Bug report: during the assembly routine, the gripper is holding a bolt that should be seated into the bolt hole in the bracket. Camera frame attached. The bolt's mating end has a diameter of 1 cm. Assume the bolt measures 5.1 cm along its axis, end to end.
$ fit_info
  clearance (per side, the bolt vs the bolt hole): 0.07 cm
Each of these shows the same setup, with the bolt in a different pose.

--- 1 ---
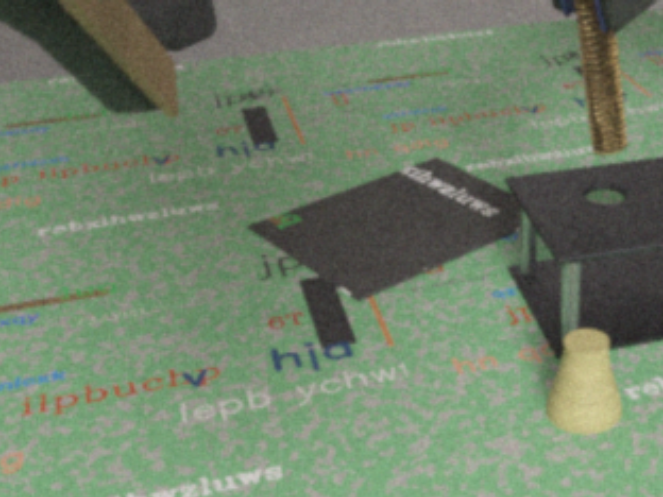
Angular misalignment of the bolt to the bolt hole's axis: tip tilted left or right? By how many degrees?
Right, 9.2°
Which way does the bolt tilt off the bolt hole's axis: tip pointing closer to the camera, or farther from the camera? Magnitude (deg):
Closer, 1.1°
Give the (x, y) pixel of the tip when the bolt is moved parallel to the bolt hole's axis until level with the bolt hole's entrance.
(606,212)

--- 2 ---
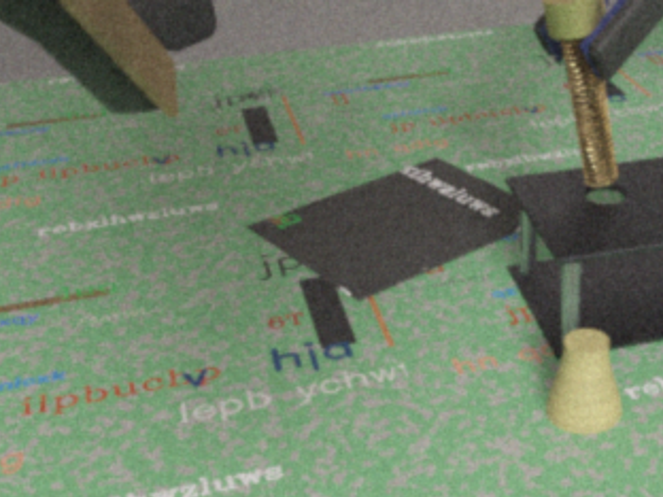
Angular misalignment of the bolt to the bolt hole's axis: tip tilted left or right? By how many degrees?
Right, 11.1°
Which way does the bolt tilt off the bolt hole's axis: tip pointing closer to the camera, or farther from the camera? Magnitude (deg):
Farther, 2.8°
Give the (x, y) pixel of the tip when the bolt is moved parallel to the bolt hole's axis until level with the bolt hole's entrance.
(601,189)
